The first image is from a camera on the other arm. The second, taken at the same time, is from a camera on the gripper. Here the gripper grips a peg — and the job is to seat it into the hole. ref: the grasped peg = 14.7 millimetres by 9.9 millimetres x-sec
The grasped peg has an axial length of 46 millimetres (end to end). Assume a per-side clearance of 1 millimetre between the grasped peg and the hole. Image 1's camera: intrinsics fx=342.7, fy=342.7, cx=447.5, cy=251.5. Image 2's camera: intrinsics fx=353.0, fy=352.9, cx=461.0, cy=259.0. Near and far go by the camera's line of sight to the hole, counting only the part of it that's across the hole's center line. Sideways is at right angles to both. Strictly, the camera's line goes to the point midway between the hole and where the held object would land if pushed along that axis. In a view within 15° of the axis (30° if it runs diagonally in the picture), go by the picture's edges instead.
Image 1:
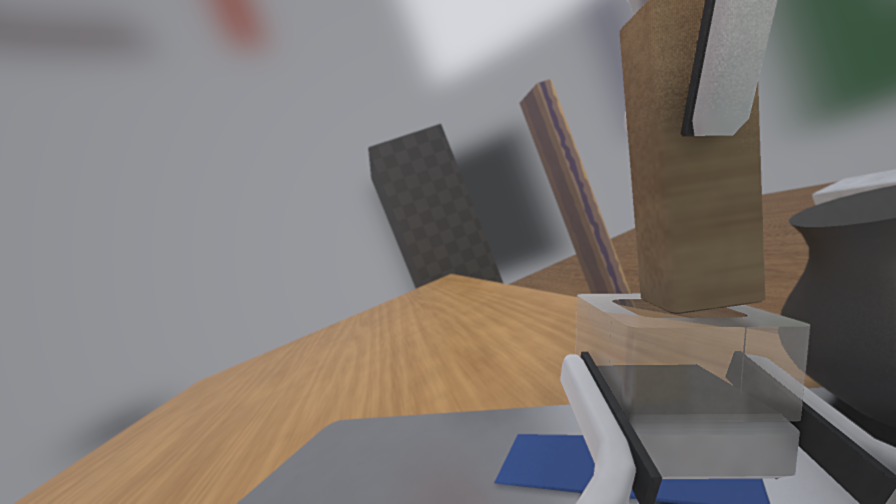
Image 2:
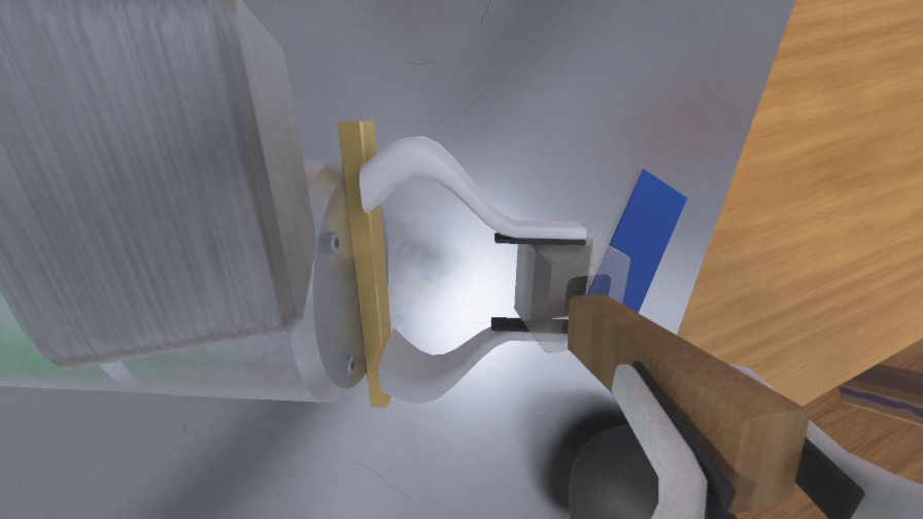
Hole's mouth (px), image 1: (674, 307)
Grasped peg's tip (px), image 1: (698, 300)
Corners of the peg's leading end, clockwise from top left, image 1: (637, 298), (719, 287), (770, 302), (673, 315)
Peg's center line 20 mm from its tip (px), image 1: (691, 179)
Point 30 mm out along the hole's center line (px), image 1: (684, 122)
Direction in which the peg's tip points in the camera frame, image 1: [0.15, 0.98, 0.12]
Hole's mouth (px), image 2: (585, 306)
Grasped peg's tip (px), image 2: (585, 321)
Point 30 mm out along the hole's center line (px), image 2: (677, 389)
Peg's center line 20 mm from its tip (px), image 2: (638, 362)
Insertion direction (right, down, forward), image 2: [-0.21, -0.36, 0.91]
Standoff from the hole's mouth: 1.2 mm
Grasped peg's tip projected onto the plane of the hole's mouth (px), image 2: (583, 319)
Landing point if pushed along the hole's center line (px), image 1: (697, 307)
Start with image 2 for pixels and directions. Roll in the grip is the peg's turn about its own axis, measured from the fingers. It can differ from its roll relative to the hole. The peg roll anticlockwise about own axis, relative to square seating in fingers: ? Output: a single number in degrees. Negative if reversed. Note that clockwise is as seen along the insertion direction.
2
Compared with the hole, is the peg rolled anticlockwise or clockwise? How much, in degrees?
0 degrees
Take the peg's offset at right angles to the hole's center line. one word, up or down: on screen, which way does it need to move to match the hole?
up
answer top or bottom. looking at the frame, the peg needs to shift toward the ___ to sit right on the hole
top
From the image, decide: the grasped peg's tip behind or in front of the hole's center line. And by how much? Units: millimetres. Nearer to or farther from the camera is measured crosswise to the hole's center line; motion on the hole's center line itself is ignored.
Behind, 2.6 mm
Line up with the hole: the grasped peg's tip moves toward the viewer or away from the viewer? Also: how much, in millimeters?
Toward, 2.6 mm
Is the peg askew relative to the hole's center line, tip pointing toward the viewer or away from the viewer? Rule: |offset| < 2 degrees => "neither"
Away
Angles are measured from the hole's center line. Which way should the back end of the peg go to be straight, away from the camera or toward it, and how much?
Away from the camera, 7 degrees.
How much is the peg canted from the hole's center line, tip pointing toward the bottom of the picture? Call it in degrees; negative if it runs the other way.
5
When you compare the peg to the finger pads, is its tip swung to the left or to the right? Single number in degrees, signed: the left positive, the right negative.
11
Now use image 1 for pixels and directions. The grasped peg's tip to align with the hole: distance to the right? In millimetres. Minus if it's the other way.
-3.3
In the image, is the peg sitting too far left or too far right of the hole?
Right
